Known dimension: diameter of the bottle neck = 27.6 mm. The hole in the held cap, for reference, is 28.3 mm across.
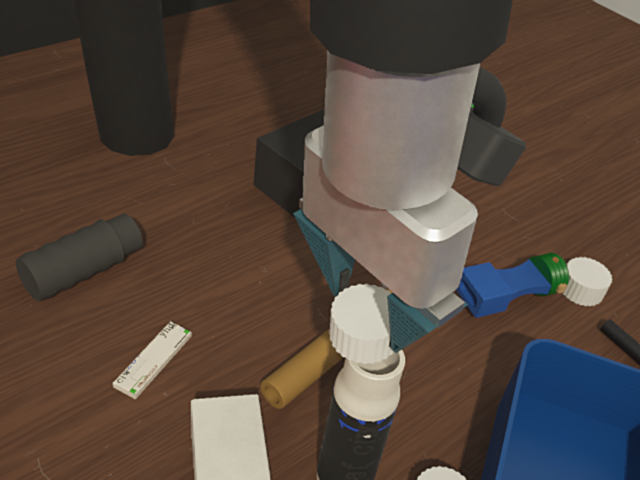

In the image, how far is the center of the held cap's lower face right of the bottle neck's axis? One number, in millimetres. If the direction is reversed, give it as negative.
-8
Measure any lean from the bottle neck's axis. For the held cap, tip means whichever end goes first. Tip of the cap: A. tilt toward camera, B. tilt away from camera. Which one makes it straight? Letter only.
A
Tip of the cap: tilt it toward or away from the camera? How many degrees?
Toward, 5°
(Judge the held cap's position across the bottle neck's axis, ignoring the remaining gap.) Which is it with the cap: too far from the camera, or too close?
Too far from the camera, 5 mm.
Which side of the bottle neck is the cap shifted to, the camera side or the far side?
The far side, 5 mm.
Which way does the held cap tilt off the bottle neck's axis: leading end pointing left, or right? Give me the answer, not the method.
Right
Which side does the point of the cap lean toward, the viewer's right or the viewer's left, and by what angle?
The viewer's right, 3°
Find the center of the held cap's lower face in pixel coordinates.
(364, 334)
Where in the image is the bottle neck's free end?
(376, 355)
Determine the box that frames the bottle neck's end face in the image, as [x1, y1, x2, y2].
[348, 334, 404, 378]
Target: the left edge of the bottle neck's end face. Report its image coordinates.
(349, 348)
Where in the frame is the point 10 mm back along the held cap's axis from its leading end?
(366, 321)
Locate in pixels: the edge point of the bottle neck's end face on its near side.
(371, 377)
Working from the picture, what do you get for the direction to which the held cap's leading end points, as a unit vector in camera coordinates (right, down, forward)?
[-0.04, 0.69, 0.72]
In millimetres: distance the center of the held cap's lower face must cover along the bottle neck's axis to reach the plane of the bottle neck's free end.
6 mm
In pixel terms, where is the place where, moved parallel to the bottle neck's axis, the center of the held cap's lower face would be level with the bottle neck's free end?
(362, 342)
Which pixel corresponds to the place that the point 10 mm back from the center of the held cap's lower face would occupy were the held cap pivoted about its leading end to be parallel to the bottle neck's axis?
(367, 320)
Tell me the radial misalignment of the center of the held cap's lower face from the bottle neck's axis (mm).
10 mm
